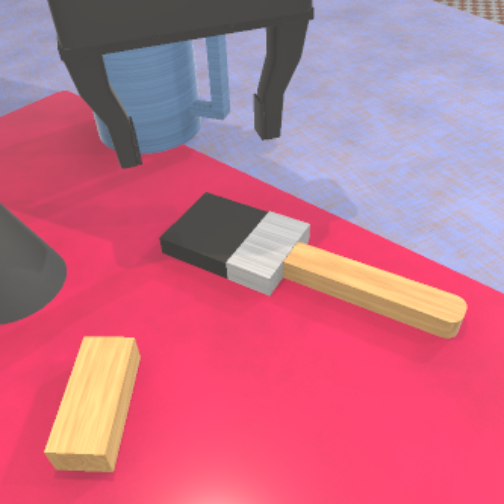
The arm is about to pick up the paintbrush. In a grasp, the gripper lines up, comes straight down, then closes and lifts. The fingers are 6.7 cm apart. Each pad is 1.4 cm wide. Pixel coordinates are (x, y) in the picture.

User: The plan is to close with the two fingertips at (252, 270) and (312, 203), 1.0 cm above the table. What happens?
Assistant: A finger hits the paintbrush on the way in.
